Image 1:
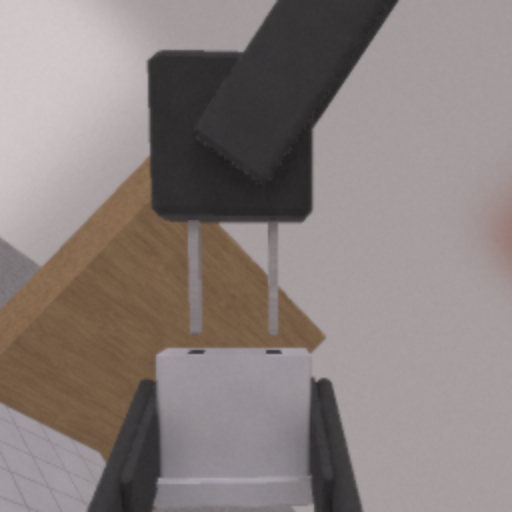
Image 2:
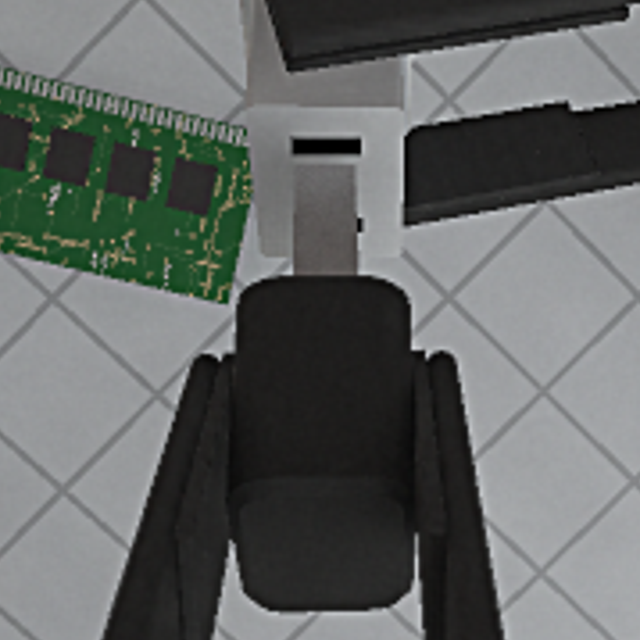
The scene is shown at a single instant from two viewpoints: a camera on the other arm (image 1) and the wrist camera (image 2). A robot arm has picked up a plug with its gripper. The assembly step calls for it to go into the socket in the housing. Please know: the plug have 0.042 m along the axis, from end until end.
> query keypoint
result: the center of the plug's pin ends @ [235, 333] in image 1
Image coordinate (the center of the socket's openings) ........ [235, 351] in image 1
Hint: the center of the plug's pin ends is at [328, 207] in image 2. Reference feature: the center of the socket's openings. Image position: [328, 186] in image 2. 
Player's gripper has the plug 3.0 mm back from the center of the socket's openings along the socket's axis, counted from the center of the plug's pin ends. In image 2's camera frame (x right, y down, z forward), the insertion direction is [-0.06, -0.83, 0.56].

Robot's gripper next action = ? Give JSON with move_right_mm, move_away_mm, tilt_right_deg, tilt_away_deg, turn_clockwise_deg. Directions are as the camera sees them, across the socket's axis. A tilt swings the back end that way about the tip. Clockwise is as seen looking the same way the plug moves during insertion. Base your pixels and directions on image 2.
{"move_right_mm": 0.0, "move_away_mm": 0.0, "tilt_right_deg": 0, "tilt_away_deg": 0, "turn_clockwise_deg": 0}
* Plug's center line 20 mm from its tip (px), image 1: [233, 209]
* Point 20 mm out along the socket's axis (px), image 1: [233, 229]
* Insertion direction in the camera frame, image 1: [-0.01, 0.99, 0.16]
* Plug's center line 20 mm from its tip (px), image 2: [326, 358]
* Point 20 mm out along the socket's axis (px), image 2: [327, 334]
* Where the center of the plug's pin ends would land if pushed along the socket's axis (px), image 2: [328, 186]
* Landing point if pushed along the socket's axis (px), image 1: [235, 351]
